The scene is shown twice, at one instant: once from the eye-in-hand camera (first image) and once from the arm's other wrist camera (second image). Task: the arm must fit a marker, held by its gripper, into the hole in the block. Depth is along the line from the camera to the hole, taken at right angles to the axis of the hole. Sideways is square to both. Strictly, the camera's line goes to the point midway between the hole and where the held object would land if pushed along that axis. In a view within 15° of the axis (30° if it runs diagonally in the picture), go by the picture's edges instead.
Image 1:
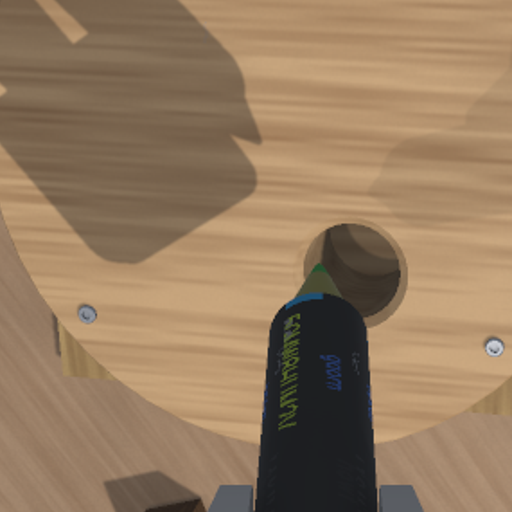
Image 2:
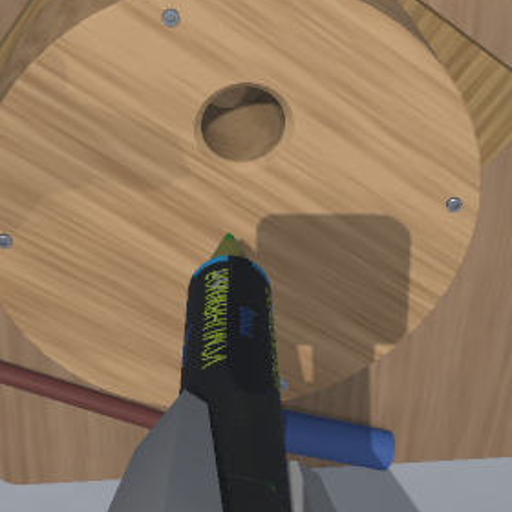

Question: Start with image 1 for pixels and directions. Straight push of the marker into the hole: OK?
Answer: No. Tilt the marker's tail end 12° left, pivoting on its leading end. Move the marker 6.2 mm right and 10.7 mm to the far side. Then guide it straight in.
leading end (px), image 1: (319, 267)
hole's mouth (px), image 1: (349, 274)
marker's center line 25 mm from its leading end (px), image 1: (318, 325)
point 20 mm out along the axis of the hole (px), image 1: (333, 305)
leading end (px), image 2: (229, 236)
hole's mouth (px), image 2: (244, 128)
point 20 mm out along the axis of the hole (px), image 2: (253, 167)
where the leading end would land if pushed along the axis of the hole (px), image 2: (216, 164)
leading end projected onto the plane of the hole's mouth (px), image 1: (349, 219)

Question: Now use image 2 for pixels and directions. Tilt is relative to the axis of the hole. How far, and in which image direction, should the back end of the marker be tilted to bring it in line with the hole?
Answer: 3° to the right

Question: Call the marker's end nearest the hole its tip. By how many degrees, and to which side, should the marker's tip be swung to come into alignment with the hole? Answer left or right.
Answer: 3 degrees, left

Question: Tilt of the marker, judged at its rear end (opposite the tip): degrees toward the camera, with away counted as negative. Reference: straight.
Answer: 12°
